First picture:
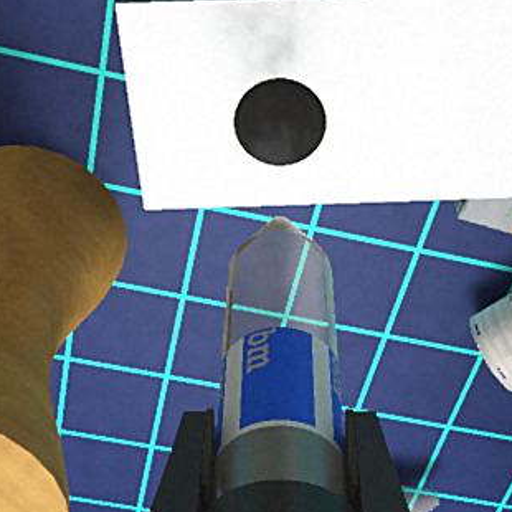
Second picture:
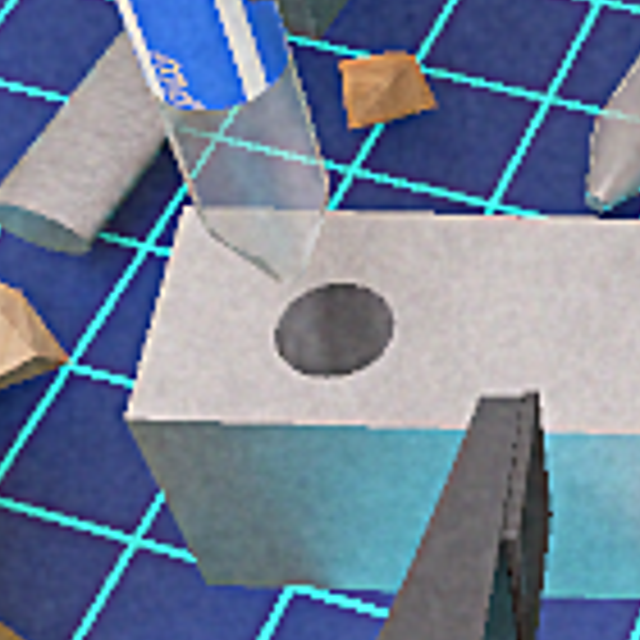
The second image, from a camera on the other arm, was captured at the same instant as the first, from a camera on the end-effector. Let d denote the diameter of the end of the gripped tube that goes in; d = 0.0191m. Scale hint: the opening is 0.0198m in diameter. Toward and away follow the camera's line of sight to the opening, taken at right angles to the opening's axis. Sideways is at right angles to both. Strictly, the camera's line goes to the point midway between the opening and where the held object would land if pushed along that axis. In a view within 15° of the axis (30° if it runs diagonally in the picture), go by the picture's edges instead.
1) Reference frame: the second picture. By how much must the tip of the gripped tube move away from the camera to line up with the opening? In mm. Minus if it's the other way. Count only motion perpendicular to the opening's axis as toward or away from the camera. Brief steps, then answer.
The second picture: tip at (288, 272), opening at (334, 329)
The first picture: tip at (279, 227), opening at (280, 123)
Let g be the gap along the axis, d the offset away from the second picture's camera, and s the offset to the right in the second picture
s ≈ -4.0 mm
In the second picture it looks 10.3 mm out along the axis: 0.63 g + 0.78 d + 0.01 s = 10.3
In the first picture it looks 19.4 mm out along the axis: 0.43 g - 0.81 d - 0.4 s = 19.4
Solving: g = 26.3 mm, d = -8.0 mm
Final answer: 8.0
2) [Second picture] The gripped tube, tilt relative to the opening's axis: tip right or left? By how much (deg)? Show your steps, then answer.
Tip at (288, 272)
50 mm back along its center line: (208, 34)
If it were straight, that would be at (208, 34)
The difference has a component of 0.0 px left
At about 7.8 px/mm, that's 0.0 / 7.8 = 0.0 mm
Its tail end leans asin(0.0 / 50) = 0° that way
Final answer: 0°
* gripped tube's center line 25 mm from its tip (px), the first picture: (279, 301)
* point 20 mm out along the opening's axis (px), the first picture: (280, 169)
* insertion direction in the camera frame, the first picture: [0.00, -0.67, 0.75]
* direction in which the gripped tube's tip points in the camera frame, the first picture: [0.00, -0.67, 0.75]
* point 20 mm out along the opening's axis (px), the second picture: (310, 253)
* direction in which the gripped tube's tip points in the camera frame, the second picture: [0.01, 0.57, 0.82]
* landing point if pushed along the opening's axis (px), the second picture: (322, 373)
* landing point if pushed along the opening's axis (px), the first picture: (279, 162)
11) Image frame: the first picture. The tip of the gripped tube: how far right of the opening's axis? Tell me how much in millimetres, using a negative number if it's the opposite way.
-0.1
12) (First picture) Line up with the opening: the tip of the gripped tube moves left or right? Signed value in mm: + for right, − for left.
0.1
